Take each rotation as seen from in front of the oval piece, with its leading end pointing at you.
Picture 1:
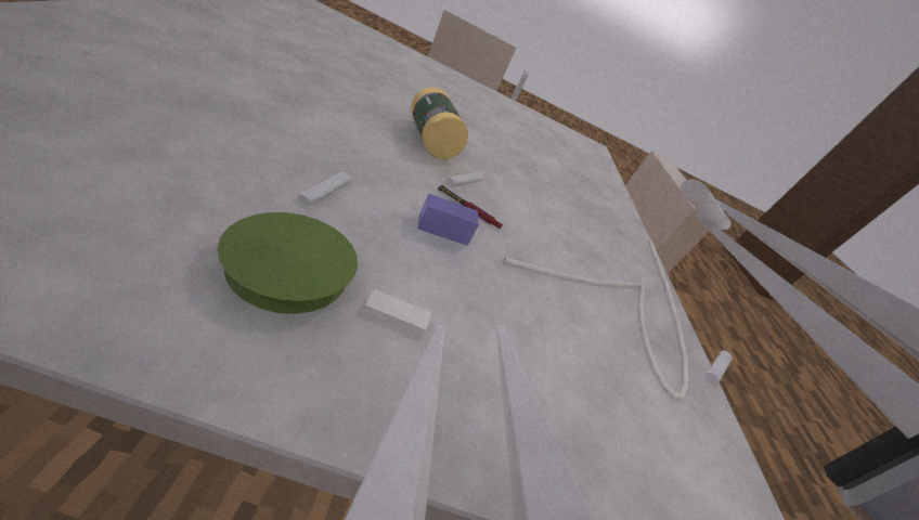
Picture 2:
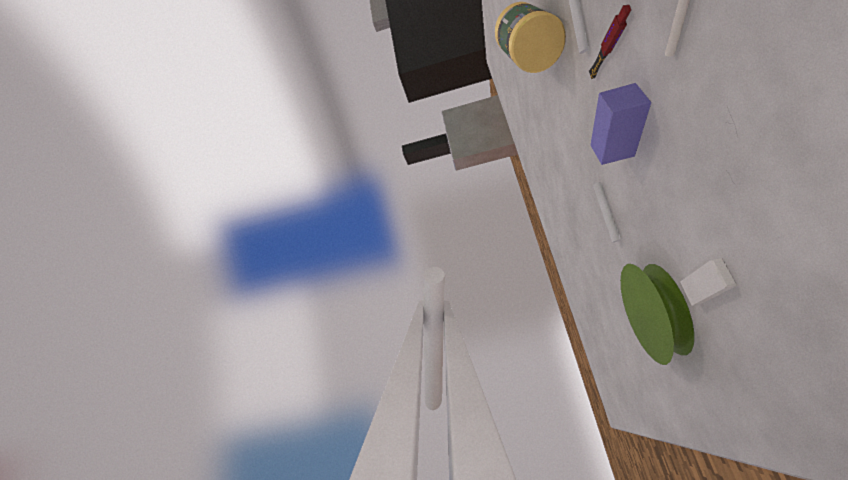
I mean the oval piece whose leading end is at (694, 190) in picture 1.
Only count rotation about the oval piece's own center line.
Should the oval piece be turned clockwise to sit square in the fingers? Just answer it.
yes
